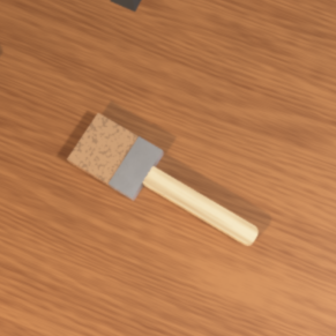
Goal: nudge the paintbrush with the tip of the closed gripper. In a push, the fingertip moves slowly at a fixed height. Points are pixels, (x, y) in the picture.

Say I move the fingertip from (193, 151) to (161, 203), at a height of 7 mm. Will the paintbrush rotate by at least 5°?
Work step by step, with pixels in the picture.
In the picture, it goes mostly down.
The center of mass is at (148, 175).
The push's line passes right of the center of mass.
Pushing down, right of the center of mass, turns it clockwise.
Answer: Yes
